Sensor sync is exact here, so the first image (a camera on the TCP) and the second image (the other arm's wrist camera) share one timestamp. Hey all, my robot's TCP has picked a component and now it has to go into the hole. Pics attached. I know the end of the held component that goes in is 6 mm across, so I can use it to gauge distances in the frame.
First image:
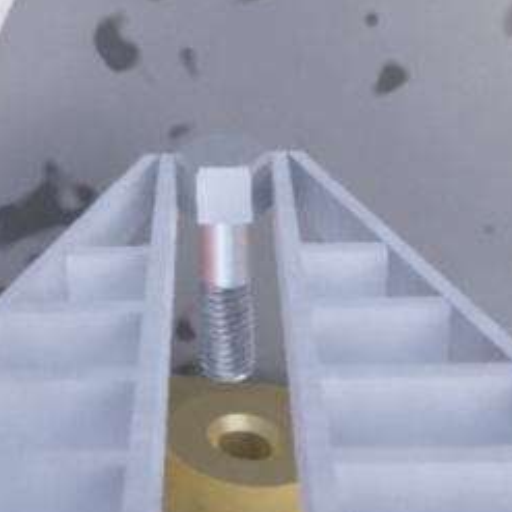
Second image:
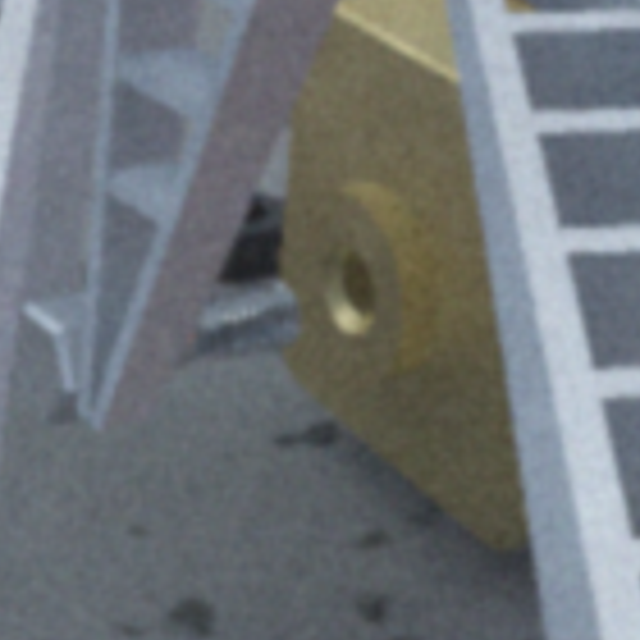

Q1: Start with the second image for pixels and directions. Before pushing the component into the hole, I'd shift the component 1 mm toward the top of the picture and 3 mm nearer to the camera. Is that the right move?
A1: No. That move goes the wrong way. Swing the component's tail end 9° further from the camera, pivoting on its tip. Shift the component 1 mm toward the top of the picture and 3 mm further from the camera. Then guide it straight in.
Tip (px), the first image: (227, 367)
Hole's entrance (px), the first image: (246, 436)
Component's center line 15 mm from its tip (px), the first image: (225, 248)
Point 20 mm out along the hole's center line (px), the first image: (267, 278)
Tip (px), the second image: (282, 314)
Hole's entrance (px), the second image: (348, 287)
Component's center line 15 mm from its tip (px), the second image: (147, 343)
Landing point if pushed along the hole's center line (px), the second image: (366, 295)
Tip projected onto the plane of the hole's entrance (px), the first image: (219, 436)
